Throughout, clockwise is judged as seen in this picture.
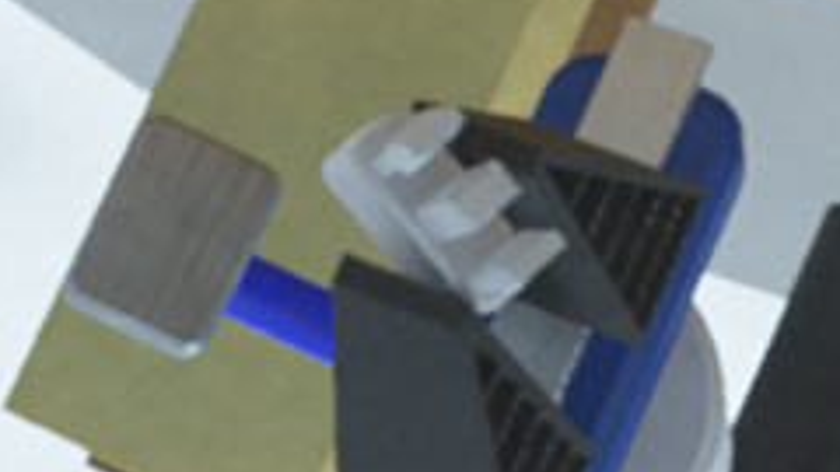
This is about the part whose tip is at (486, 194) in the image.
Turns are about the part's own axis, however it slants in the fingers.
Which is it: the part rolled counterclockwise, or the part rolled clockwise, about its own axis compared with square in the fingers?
clockwise
